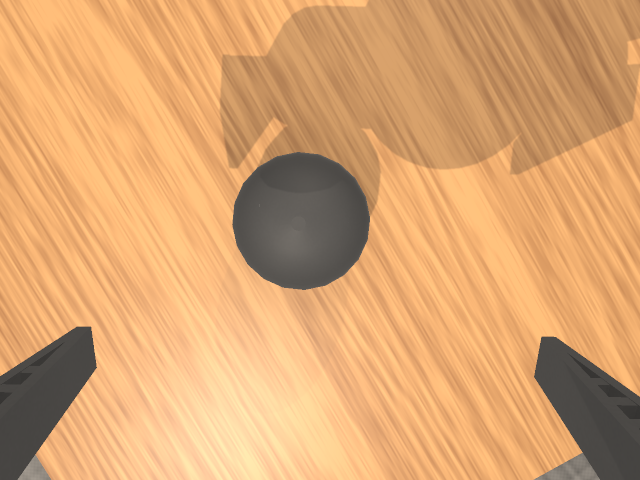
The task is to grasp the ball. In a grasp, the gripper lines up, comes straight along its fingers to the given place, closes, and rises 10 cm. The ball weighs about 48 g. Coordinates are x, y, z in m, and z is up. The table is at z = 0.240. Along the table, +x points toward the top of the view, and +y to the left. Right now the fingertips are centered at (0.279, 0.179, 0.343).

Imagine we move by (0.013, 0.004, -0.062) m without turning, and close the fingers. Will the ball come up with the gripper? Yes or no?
No
